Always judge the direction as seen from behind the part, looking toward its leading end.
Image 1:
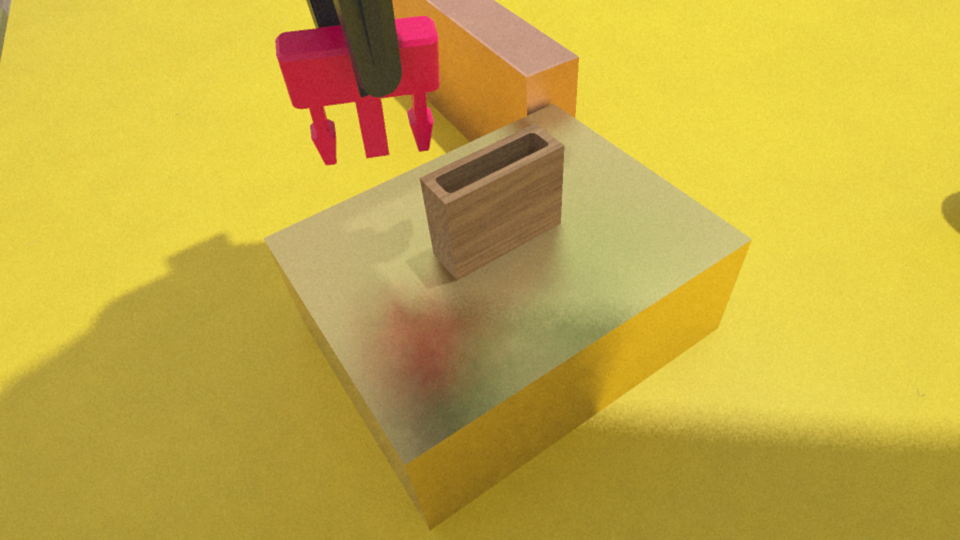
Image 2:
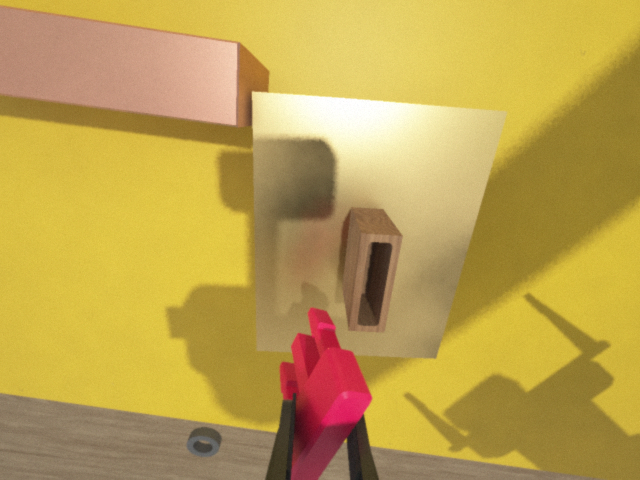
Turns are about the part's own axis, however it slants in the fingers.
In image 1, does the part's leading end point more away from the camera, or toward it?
away

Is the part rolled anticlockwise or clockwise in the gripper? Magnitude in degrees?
clockwise, 22°

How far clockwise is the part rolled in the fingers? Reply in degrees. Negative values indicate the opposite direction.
22
